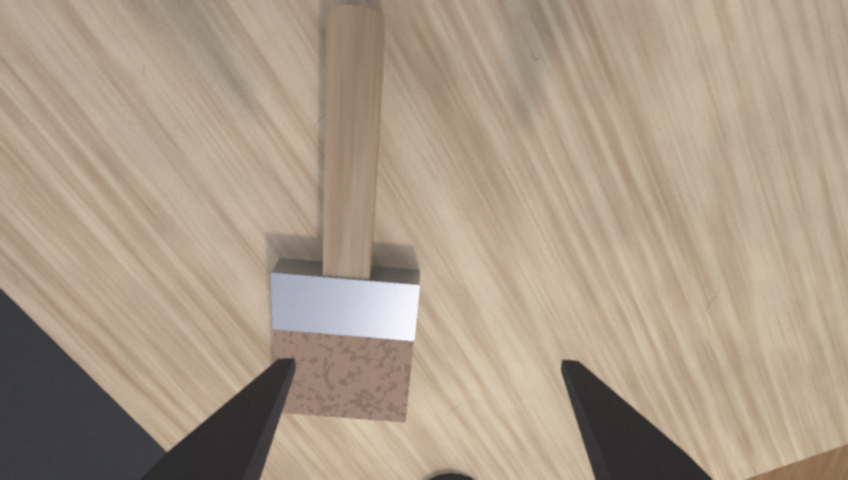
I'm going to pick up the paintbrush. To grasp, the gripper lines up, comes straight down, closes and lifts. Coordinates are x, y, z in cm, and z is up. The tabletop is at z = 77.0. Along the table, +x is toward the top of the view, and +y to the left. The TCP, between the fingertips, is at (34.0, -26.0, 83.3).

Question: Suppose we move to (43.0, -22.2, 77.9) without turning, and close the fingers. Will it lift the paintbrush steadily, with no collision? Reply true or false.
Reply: true
